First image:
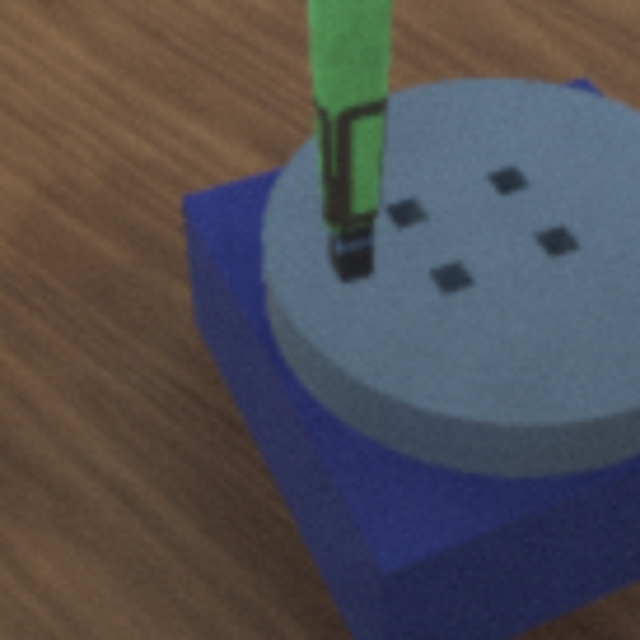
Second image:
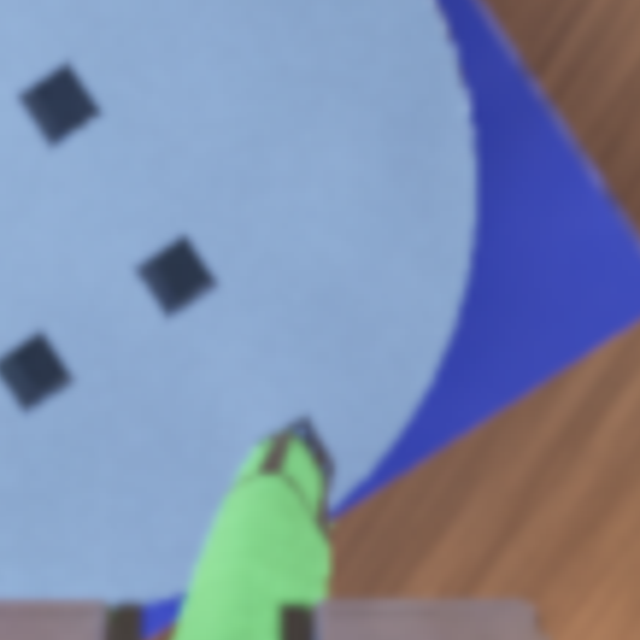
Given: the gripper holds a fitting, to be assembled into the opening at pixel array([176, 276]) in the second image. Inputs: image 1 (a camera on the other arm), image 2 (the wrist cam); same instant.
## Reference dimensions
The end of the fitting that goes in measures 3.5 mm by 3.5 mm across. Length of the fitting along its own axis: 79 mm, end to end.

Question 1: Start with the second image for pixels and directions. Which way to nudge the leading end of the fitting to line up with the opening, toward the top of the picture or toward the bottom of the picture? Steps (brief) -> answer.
Tip at [296, 450], opening at [176, 276]
Gap along the axis ≈ 7.6 mm
Pushed straight in, it lands at [302, 427]
Its miss has a component of 148.9 px toward the bottom of the picture
Scale that way ≈ 15.53 px/mm
Offset = 148.9 / 15.53 = 9.6 mm
Answer: up

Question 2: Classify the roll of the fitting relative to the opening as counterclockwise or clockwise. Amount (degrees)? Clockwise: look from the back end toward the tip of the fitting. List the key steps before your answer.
Across its tip, its midline runs from [276, 461] to [316, 439]
Matched to the opening, that would run from [277, 463] to [316, 437]
So it's rolled about 4° clockwise
Answer: 4 degrees clockwise

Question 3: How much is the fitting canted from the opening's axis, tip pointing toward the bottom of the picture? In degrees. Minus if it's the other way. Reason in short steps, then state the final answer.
Tip at [296, 450]
30 mm back along its center line: [268, 563]
If it were straight, that would be at [269, 562]
The difference has a component of 0.9 px toward the bottom of the picture
At about 18.7 px/mm, that's 0.9 / 18.7 = 0.0 mm
Its back end leans asin(0.0 / 30) = 0° that way
Answer: 0

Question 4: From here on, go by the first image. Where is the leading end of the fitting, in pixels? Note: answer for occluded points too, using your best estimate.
[351, 270]

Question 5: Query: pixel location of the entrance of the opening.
[451, 277]

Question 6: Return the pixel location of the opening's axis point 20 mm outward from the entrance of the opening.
[460, 137]

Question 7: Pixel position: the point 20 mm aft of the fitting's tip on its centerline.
[350, 119]

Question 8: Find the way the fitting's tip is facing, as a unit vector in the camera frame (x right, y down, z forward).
[-0.01, 0.77, 0.64]

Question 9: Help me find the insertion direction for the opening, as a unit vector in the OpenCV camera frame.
[-0.01, 0.77, 0.64]

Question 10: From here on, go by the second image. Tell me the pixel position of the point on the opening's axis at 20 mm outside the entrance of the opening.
[147, 326]

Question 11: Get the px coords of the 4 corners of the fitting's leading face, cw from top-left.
[264, 441], [305, 419], [328, 459], [287, 481]

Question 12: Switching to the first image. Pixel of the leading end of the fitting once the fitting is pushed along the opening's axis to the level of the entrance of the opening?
[351, 321]
